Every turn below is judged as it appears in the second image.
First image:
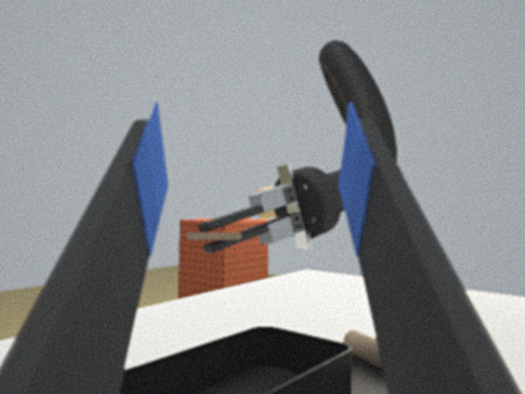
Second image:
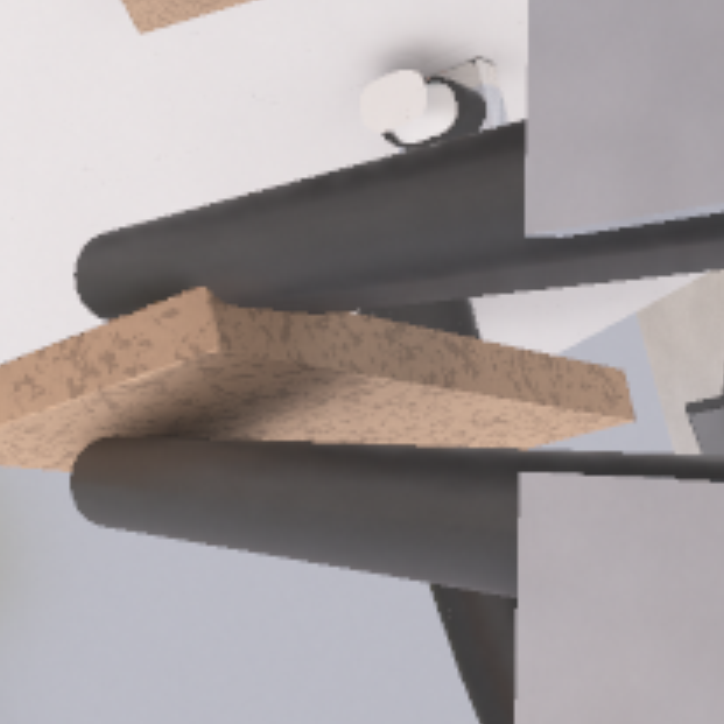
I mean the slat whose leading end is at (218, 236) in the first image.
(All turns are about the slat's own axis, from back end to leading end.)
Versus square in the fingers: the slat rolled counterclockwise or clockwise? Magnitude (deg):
counterclockwise, 16 degrees
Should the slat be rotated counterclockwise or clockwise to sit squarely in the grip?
clockwise
